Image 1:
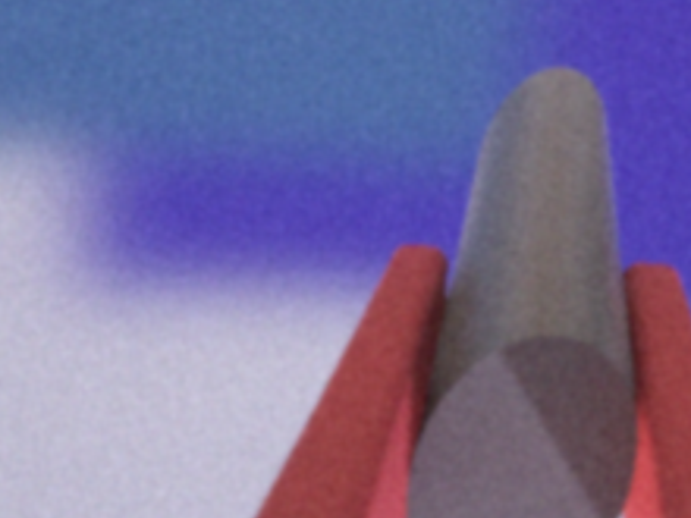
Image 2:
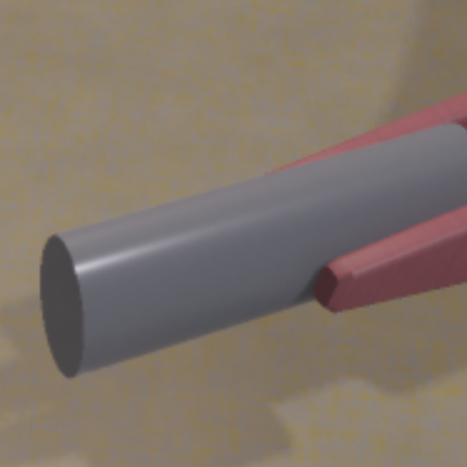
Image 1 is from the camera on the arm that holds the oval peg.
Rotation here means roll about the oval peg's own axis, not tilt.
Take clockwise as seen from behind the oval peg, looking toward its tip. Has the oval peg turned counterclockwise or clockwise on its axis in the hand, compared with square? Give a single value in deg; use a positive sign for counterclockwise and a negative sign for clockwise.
-15.4
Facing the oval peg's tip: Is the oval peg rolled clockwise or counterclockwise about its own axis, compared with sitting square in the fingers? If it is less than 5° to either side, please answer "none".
Counterclockwise
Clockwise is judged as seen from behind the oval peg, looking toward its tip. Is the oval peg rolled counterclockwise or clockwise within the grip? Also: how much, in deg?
Clockwise, 15.4°
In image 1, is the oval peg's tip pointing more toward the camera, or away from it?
Away
